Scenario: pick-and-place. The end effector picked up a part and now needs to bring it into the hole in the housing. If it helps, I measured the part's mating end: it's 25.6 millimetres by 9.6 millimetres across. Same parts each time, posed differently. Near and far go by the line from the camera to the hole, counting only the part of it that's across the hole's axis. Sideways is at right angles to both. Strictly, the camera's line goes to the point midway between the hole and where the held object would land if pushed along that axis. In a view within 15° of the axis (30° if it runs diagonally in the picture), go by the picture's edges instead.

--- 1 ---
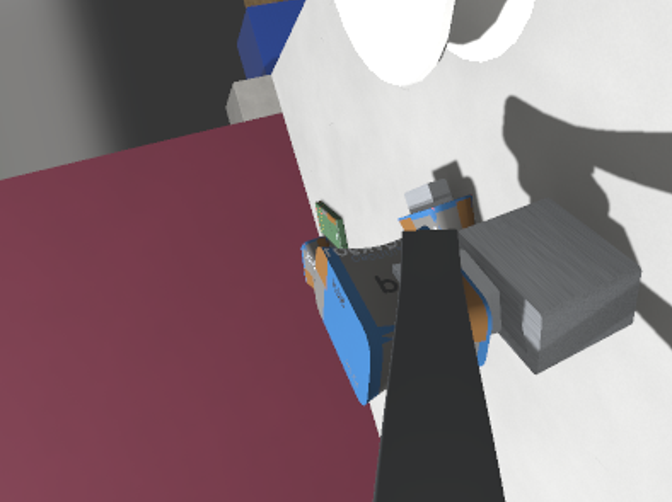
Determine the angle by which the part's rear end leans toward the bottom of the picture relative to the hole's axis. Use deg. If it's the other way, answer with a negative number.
-7.0

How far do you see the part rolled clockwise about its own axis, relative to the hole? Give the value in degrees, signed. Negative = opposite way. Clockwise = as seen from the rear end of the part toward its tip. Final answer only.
1.0
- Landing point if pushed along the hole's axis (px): (486, 280)

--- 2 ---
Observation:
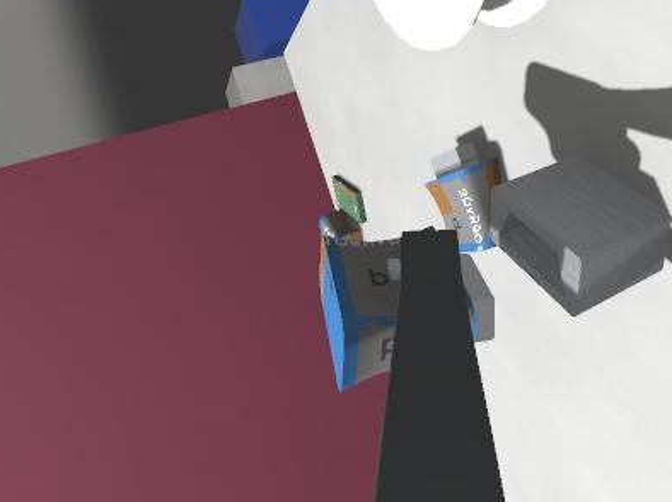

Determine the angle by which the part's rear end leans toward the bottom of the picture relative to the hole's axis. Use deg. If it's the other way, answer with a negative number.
-16.1

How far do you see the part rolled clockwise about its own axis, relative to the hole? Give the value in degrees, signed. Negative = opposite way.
-1.2

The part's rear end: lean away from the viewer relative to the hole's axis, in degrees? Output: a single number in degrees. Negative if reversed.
3.0

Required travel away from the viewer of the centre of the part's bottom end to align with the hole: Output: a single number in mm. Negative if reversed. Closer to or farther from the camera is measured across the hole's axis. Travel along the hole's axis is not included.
0.6
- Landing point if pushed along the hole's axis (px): (538, 261)

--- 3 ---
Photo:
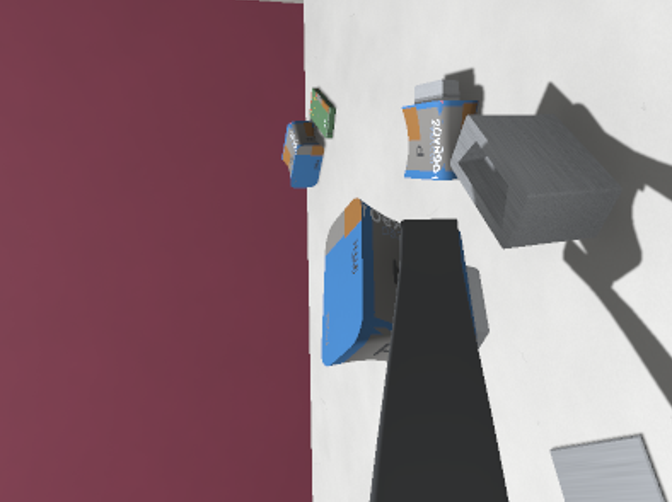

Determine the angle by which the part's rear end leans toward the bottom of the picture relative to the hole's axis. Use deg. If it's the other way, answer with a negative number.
-18.7

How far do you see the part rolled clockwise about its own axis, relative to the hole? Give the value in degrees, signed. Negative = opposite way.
12.9

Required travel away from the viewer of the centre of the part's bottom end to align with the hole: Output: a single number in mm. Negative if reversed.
2.6
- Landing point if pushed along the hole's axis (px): (507, 302)

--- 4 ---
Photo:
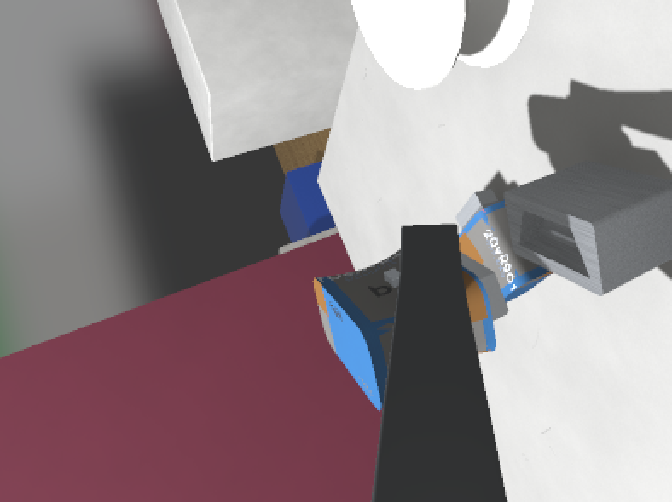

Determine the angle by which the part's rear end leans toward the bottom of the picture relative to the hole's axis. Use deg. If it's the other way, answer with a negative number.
0.1

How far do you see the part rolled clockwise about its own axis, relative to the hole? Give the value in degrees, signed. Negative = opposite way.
0.6

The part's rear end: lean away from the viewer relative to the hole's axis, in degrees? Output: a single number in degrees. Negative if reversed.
0.6

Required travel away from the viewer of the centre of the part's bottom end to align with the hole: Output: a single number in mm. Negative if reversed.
-3.6
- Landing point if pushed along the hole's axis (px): (544, 246)

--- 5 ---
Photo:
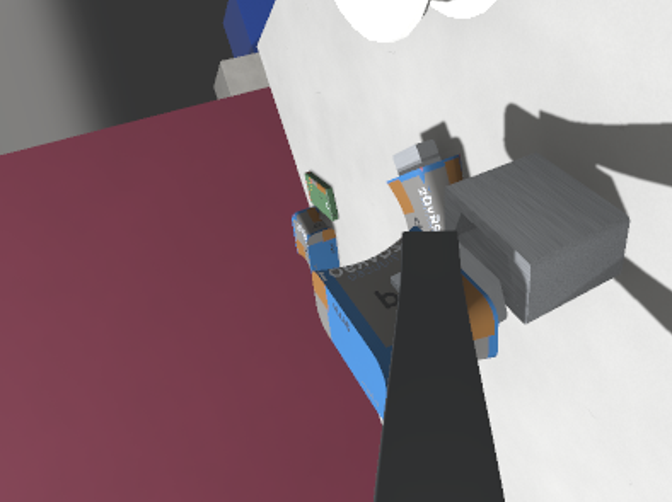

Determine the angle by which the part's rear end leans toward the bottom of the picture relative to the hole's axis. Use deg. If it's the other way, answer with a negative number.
2.1

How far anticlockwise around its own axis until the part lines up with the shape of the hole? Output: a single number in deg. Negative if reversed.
-0.7

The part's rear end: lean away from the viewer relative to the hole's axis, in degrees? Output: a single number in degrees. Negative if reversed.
-1.0

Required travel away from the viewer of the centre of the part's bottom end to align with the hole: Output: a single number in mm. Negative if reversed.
-3.9
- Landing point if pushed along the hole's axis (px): (484, 270)

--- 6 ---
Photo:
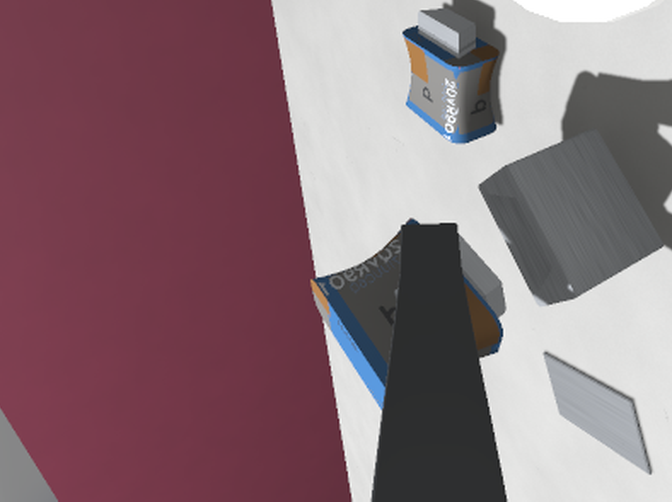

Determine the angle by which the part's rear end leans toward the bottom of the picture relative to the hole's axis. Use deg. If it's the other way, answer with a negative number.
7.4

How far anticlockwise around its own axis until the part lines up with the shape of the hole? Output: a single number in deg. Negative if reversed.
-23.9

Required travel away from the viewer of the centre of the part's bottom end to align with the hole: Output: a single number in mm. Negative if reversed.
-2.7
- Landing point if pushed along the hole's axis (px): (520, 243)

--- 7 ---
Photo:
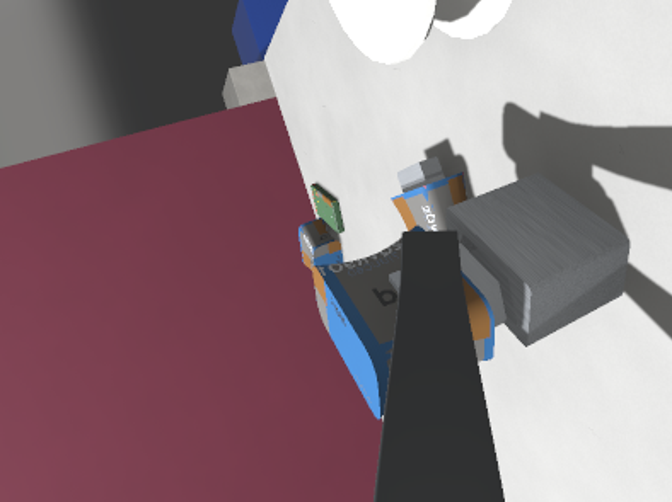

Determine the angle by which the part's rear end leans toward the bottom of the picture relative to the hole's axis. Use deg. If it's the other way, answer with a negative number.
0.0

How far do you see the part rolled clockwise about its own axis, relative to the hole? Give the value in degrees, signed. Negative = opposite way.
0.0

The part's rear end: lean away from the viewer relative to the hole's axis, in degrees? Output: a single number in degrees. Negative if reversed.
0.0

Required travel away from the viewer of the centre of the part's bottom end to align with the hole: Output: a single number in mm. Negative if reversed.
0.0
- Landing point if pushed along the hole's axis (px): (484, 273)

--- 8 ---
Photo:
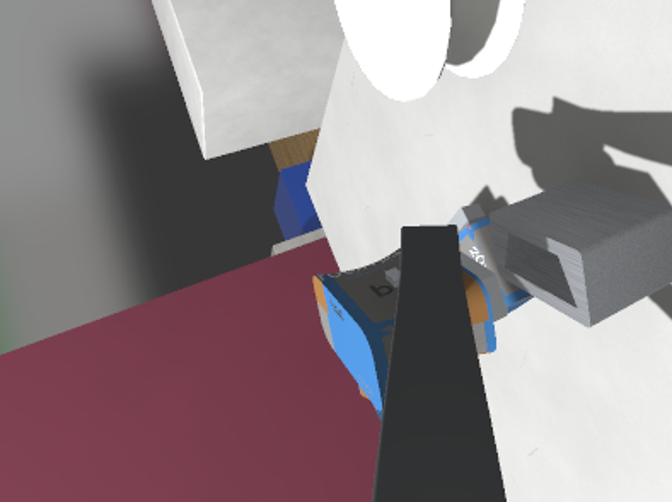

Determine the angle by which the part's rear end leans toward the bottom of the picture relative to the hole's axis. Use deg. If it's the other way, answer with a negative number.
0.0

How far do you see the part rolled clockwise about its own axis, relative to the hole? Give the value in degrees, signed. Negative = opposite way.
2.2

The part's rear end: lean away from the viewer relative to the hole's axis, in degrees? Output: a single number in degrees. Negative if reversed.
0.0

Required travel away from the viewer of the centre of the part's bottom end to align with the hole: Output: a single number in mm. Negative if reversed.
-7.2
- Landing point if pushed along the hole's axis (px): (517, 259)
